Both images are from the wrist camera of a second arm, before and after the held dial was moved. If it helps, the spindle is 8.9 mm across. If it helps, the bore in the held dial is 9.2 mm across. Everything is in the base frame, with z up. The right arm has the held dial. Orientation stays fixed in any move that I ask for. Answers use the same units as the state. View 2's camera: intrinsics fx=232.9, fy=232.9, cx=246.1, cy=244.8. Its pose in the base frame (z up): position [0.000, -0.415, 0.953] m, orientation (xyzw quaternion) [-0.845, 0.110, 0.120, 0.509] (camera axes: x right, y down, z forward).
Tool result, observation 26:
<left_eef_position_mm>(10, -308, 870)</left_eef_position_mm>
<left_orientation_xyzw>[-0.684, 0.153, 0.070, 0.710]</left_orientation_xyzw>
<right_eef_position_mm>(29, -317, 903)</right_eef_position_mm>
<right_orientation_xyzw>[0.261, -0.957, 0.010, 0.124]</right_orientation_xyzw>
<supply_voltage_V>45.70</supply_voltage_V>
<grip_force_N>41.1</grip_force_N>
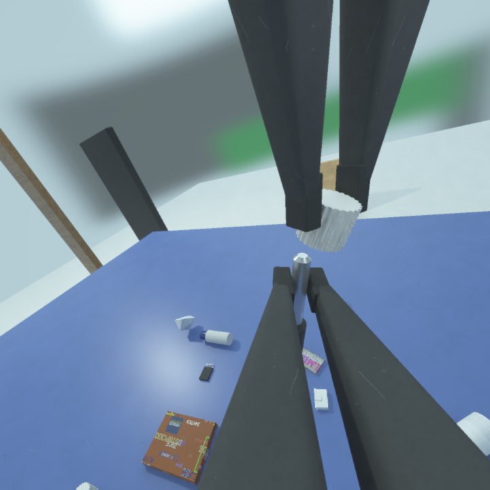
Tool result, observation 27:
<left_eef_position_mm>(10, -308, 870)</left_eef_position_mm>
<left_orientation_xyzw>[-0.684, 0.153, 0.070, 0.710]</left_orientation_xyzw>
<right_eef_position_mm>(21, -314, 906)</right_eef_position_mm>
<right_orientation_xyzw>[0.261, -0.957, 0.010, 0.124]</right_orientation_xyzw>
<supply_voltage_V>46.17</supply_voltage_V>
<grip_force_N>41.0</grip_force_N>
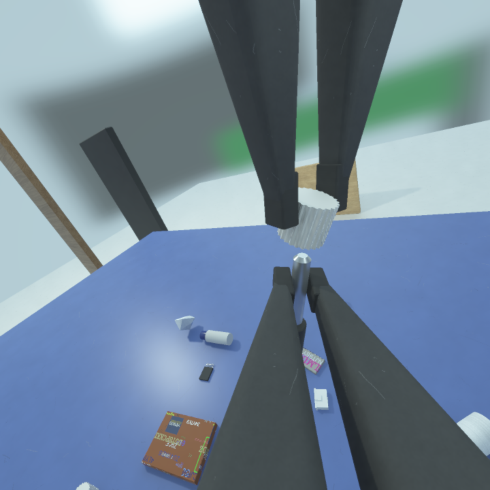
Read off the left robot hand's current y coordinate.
-308
